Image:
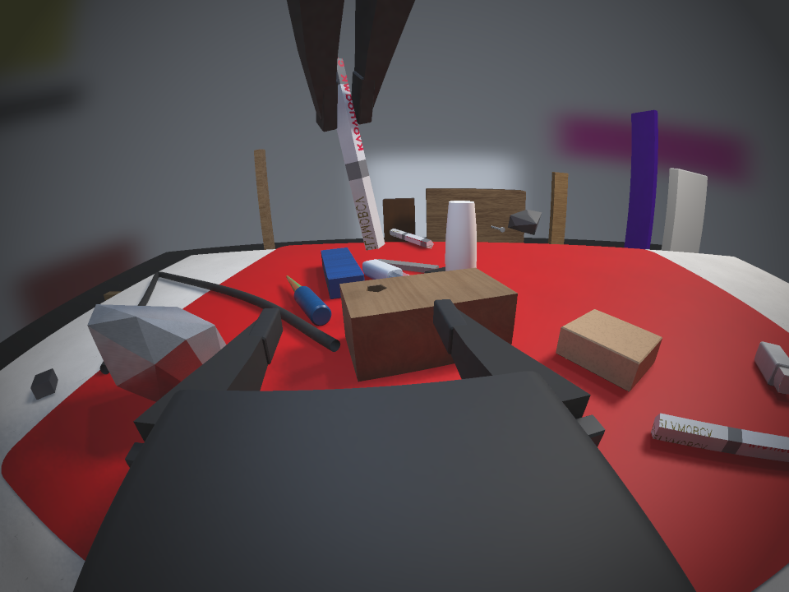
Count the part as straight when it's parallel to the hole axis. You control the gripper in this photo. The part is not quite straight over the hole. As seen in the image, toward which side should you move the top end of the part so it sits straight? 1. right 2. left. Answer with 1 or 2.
1
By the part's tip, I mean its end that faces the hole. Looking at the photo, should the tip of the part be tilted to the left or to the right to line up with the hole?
To the left.
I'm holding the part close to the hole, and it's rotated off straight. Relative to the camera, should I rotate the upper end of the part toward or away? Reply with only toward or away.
away
